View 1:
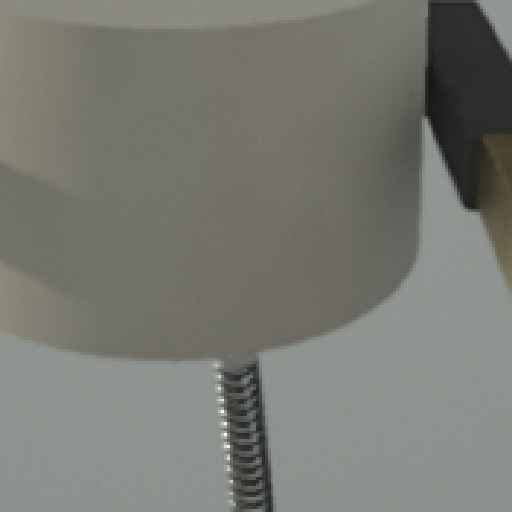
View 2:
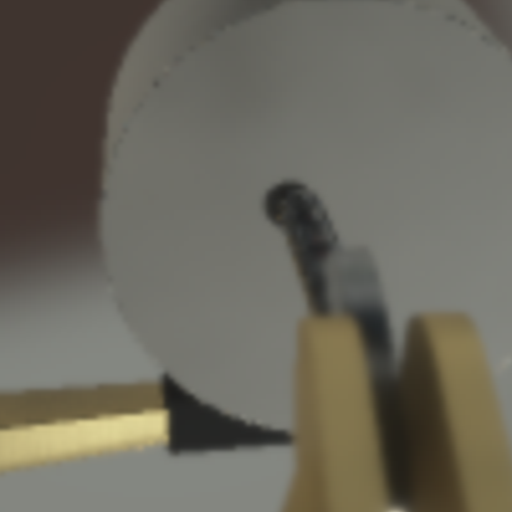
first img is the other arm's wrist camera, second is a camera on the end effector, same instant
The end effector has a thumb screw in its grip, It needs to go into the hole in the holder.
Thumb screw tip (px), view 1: (236, 354)
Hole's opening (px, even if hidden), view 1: (195, 243)
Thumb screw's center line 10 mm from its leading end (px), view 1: (247, 458)
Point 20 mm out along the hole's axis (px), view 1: (193, 456)
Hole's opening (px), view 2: (289, 205)
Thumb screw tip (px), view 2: (300, 210)
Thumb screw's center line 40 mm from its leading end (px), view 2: (370, 393)
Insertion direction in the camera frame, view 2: [0.00, -0.34, 0.94]
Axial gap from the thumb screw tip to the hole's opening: 10.4 mm
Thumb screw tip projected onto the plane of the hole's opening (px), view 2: (289, 168)
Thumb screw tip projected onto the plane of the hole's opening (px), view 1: (238, 242)
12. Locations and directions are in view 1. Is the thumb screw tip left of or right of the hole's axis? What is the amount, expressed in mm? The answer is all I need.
Right, 3.7 mm
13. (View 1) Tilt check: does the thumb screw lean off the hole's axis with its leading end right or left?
Left
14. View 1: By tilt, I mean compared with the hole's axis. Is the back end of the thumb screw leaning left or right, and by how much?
Right, 6°
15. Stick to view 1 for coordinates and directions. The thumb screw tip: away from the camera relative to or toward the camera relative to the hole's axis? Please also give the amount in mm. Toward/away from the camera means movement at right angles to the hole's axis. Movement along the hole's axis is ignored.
Away, 0.3 mm
